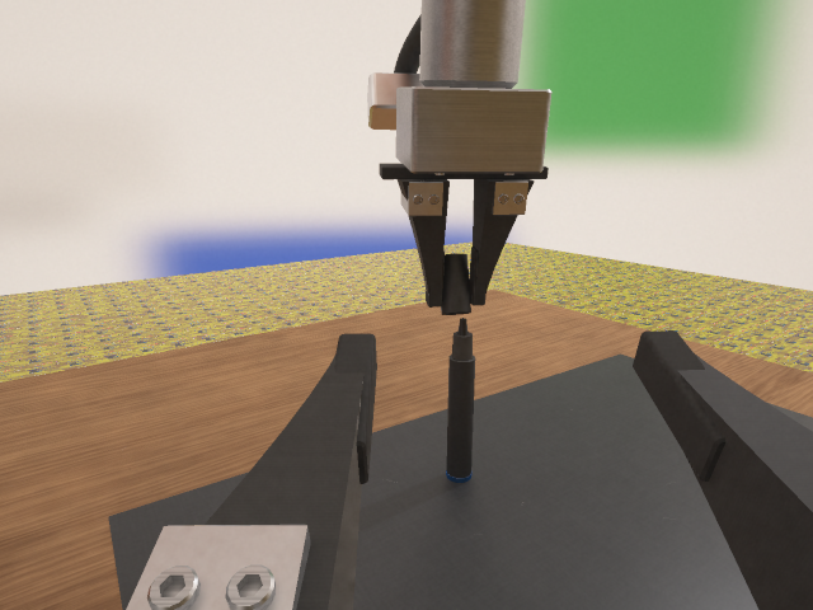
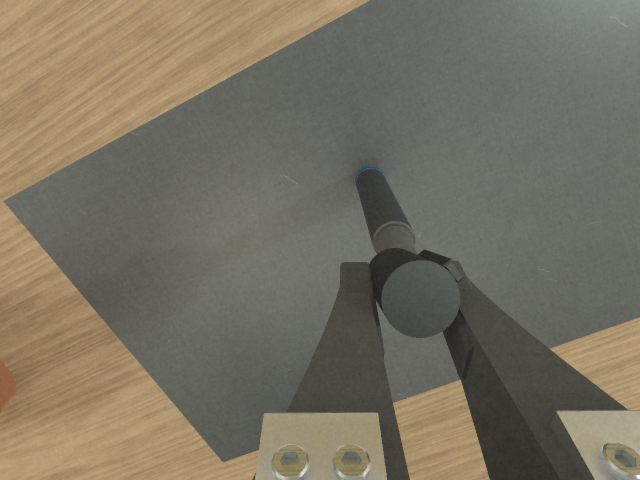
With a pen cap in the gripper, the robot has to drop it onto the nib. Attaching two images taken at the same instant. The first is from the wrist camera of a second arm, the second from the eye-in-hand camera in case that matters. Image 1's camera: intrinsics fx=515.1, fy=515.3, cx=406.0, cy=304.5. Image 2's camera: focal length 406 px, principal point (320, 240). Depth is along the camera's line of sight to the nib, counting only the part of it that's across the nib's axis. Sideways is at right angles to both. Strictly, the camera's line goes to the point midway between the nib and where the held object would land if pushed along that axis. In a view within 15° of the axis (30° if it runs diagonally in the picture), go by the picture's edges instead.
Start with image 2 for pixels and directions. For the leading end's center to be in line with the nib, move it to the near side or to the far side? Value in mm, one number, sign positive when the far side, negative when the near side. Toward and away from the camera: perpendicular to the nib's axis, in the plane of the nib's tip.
+2
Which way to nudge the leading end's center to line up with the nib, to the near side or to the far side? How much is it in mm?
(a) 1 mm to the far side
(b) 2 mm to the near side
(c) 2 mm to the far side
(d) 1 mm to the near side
c
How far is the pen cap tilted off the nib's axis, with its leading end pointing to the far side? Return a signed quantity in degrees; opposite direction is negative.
+19
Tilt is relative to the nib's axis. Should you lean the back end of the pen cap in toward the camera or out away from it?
away
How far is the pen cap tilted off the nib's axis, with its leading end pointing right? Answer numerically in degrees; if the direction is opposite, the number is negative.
-7
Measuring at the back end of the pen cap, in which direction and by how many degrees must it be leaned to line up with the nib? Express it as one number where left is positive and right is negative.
+7°
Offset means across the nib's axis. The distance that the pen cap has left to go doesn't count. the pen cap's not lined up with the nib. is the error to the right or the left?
to the left
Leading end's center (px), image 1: (456, 313)
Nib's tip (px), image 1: (463, 318)
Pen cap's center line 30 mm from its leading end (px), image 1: (452, 261)
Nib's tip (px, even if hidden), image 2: (406, 272)
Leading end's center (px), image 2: (394, 276)
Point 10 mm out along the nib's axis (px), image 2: (413, 289)
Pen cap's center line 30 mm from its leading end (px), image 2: (417, 296)
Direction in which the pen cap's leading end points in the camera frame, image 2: [0.01, -0.06, 1.00]
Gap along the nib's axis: 3 mm
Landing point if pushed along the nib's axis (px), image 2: (393, 271)
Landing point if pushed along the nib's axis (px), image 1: (456, 318)
